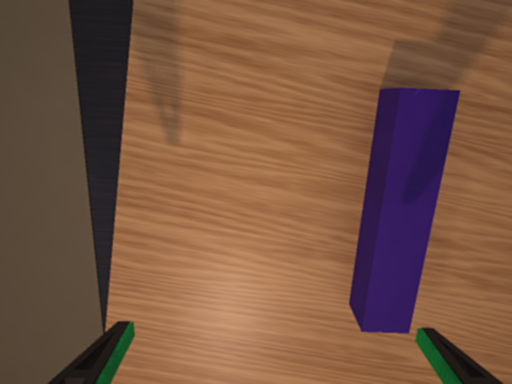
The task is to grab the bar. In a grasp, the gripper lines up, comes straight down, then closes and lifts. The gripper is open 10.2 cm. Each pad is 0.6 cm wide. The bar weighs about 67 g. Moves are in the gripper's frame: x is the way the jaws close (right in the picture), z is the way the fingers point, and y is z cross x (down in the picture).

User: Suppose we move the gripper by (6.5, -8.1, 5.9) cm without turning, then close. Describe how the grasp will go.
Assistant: It's held firmly, and lifts cleanly.

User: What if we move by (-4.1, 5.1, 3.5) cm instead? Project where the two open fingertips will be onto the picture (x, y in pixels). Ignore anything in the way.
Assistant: (86, 363) and (286, 367)

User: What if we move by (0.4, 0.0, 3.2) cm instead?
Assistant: (168, 279) and (390, 285)

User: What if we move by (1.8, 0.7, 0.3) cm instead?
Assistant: (187, 339) and (456, 344)

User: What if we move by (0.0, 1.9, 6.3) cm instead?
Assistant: (177, 278) and (356, 282)
